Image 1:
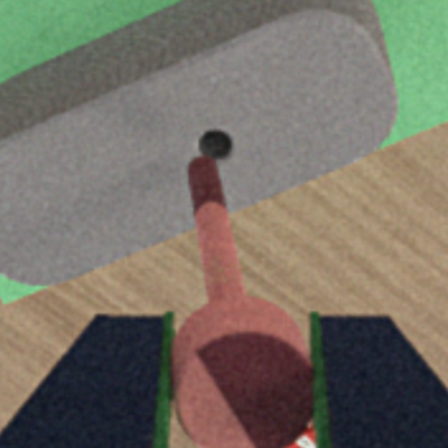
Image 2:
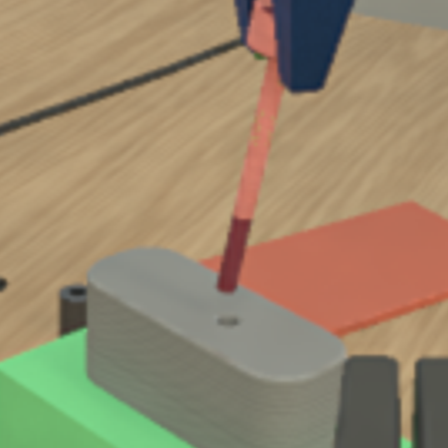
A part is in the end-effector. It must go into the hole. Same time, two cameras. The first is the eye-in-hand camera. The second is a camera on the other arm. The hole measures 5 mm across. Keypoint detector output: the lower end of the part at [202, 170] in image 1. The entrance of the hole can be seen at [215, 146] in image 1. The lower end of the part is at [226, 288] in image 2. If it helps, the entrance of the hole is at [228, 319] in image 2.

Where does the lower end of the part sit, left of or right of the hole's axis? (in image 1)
left
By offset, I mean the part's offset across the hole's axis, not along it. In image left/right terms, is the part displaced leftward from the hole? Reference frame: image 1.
Yes
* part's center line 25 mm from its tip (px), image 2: [249, 187]
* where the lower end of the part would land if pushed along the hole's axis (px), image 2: [224, 316]
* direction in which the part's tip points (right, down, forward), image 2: [-0.23, 0.89, 0.41]
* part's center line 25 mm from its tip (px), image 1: [215, 238]
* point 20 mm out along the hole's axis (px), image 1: [212, 213]
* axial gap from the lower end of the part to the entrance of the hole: 7 mm
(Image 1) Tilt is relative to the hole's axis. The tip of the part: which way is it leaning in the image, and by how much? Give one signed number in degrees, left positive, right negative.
5°
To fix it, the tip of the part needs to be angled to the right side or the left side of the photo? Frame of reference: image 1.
It needs to be angled to the right side.
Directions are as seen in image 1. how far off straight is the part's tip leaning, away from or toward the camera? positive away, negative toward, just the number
+8°
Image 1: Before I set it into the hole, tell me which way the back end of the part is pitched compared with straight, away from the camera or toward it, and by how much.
Toward the camera by 8°
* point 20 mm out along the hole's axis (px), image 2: [232, 237]
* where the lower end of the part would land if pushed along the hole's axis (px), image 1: [203, 148]
